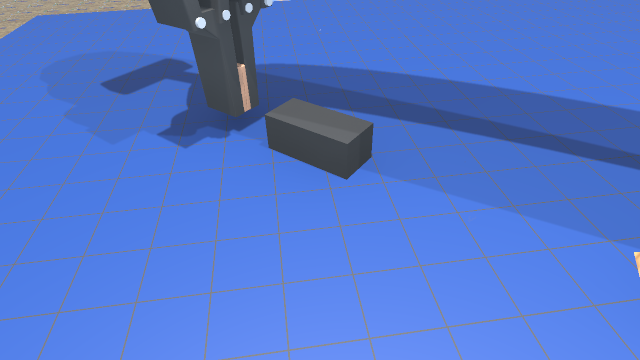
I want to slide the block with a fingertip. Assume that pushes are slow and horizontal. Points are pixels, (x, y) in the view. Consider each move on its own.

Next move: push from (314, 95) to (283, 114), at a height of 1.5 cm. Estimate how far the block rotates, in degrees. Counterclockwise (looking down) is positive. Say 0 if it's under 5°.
36

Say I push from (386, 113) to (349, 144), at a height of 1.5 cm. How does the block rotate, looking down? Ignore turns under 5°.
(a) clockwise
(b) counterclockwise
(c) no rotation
a

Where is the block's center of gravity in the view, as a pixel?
(318, 136)

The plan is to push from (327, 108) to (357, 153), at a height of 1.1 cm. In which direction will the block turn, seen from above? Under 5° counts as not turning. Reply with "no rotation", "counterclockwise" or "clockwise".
clockwise

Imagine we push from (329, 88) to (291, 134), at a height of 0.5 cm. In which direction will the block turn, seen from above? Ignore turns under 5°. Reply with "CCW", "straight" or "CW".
CCW

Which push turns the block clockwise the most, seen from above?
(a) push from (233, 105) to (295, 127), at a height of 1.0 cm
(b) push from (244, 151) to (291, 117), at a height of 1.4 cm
(b)

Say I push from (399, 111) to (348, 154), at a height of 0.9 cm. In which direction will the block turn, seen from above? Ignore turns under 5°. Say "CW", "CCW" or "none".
CW

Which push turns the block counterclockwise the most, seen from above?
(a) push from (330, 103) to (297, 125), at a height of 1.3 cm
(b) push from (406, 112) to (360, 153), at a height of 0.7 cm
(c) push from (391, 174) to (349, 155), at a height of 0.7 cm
(a)
